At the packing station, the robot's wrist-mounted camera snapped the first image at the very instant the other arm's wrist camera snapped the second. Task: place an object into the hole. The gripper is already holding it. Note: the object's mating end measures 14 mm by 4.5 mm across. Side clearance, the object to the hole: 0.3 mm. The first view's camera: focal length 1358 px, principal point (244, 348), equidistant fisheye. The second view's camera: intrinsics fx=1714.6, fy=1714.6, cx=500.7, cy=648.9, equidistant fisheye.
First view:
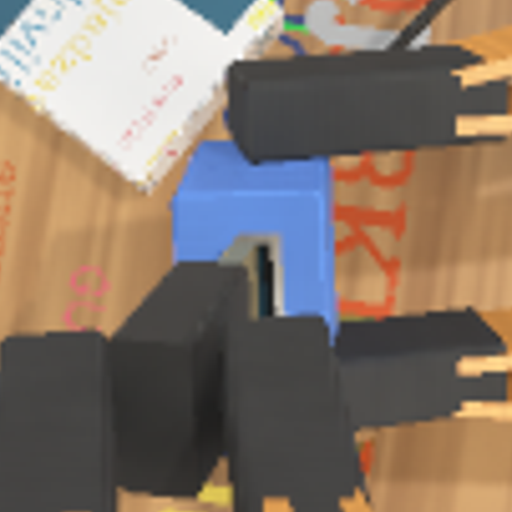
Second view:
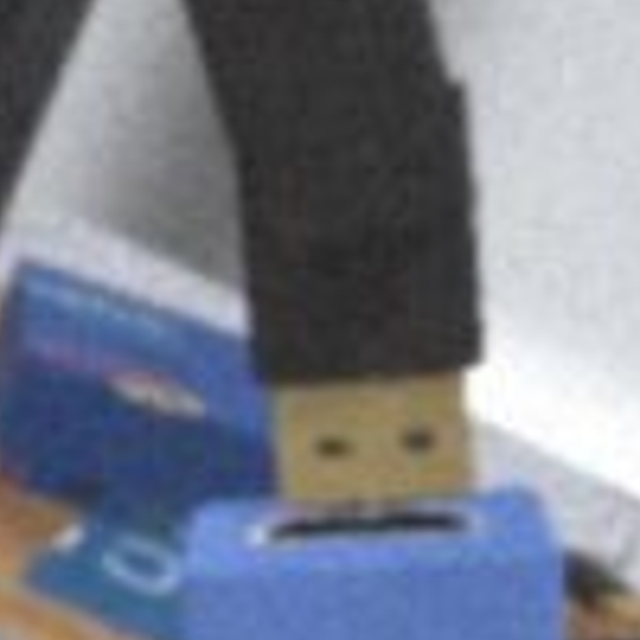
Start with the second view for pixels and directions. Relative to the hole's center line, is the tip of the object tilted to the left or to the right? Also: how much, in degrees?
2° right

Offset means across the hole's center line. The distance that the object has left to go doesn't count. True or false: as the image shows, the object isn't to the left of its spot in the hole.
True

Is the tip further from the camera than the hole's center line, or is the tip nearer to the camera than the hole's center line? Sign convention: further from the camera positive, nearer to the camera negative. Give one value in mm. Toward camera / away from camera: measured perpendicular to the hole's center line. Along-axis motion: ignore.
1.2

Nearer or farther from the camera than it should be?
farther

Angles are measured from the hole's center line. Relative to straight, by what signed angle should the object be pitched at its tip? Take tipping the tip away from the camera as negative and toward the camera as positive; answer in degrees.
-11°

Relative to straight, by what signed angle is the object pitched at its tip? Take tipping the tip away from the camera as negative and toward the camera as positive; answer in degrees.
+11°
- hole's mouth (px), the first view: (252, 303)
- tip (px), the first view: (239, 300)
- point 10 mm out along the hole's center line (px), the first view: (244, 337)
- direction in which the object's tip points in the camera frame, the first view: [0.27, -0.42, 0.87]
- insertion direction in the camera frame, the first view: [0.09, -0.40, 0.91]
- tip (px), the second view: (379, 501)
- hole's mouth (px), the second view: (367, 524)
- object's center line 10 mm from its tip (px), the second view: (369, 364)
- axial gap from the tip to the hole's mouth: 1.3 mm
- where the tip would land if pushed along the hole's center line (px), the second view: (380, 519)
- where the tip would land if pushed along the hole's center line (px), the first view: (241, 295)

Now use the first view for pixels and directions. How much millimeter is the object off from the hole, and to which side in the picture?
1.5 mm to the left

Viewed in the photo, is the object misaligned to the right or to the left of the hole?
Left
